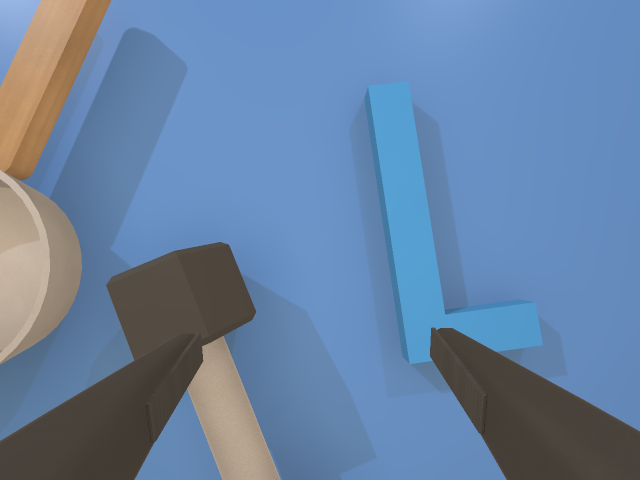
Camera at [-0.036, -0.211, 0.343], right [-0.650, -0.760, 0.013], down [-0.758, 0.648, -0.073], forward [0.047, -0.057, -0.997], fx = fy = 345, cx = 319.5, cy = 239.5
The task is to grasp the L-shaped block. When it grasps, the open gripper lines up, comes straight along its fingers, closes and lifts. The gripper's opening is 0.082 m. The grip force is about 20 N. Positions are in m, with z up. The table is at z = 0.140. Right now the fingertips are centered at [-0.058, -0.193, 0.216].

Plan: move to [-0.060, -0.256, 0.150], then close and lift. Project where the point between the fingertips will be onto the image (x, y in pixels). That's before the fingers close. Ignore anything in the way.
[403, 245]

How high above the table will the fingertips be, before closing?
0.010 m

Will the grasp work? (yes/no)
yes

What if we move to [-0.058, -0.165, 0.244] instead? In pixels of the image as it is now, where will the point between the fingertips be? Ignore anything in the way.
[239, 435]

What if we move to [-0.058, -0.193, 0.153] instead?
[316, 317]

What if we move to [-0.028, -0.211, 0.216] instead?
[302, 247]

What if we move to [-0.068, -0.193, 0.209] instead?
[333, 359]
